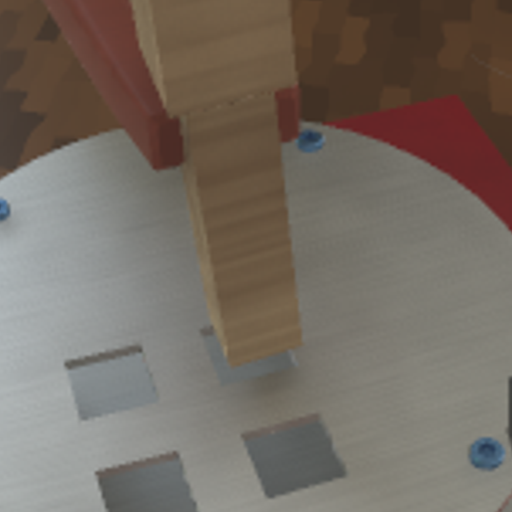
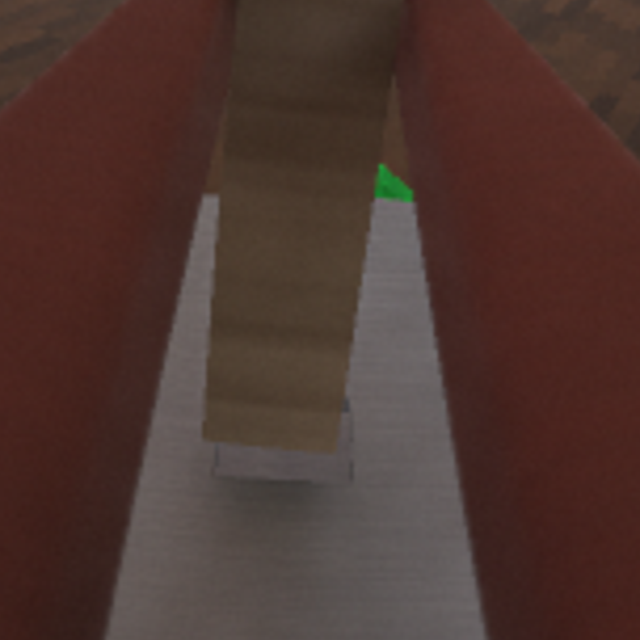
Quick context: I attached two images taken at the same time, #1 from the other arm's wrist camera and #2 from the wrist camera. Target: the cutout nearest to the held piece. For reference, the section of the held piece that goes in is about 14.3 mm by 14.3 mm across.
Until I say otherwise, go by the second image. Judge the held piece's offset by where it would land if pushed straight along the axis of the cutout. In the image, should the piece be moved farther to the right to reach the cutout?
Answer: Yes
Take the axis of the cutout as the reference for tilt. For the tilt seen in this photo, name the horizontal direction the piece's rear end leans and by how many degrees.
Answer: Right, 4°
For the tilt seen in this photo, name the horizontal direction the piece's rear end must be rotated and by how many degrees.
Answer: Left, 4°
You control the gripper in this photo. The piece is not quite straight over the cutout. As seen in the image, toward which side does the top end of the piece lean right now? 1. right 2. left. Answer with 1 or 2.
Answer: 1
